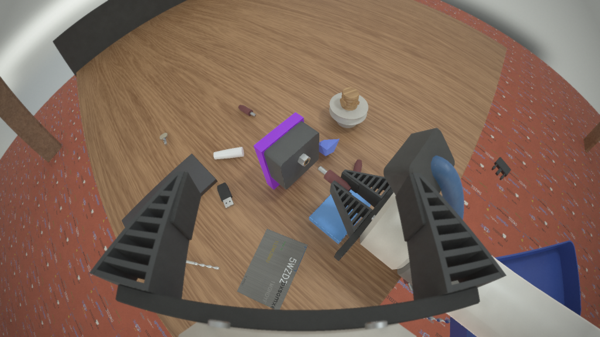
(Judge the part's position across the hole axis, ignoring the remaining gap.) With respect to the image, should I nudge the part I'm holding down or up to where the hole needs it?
down

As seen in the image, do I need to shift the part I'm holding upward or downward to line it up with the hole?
downward

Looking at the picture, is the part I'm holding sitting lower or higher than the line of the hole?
higher
